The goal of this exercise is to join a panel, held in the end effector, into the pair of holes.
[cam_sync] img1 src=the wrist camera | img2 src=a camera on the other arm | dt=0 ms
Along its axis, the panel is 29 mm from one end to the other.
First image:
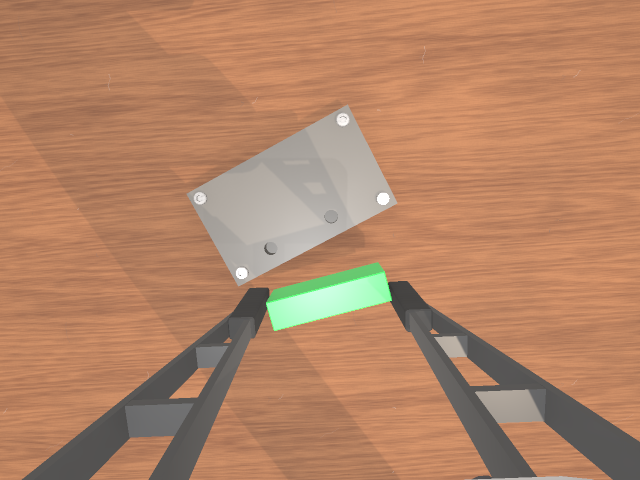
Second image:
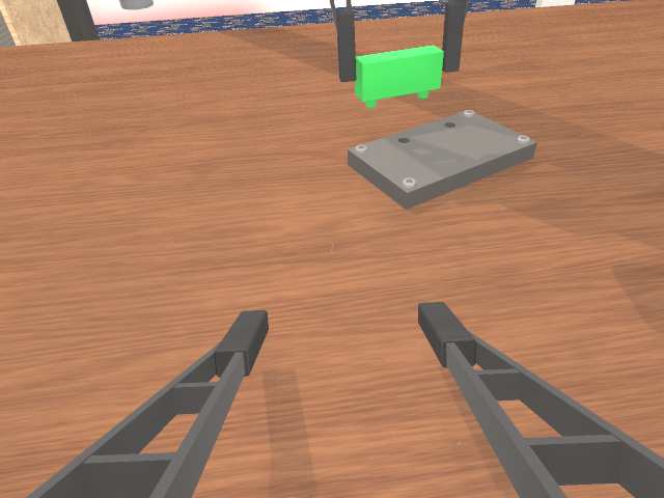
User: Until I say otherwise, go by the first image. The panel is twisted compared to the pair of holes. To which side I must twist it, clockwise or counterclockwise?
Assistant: Counterclockwise

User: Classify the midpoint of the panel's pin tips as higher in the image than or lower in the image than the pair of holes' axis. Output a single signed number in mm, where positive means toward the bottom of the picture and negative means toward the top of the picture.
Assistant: 25

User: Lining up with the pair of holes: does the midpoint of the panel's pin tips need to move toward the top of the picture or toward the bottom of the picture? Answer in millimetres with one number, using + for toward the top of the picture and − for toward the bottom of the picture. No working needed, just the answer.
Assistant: 25

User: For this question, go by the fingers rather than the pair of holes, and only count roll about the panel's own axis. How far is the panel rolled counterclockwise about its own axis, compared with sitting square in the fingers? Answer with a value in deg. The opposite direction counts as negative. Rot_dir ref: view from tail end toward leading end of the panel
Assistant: 13

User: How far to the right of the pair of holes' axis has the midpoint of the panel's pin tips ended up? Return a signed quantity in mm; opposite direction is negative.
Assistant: 14
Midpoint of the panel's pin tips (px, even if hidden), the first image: (329, 285)
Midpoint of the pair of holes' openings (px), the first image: (300, 232)
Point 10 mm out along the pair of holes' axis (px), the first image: (299, 234)
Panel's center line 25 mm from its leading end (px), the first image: (328, 299)
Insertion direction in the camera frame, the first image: [0.03, -0.11, 0.99]
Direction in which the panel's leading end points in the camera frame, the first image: [0.03, -0.11, 0.99]
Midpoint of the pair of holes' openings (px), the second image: (427, 132)
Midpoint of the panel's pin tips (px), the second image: (397, 101)
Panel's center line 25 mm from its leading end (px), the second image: (399, 60)
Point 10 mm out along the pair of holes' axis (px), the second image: (429, 116)
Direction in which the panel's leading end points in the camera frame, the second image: [0.04, 0.77, 0.64]
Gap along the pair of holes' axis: 9 mm
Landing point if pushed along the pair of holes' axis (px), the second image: (396, 116)
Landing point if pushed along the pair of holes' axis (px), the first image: (329, 281)
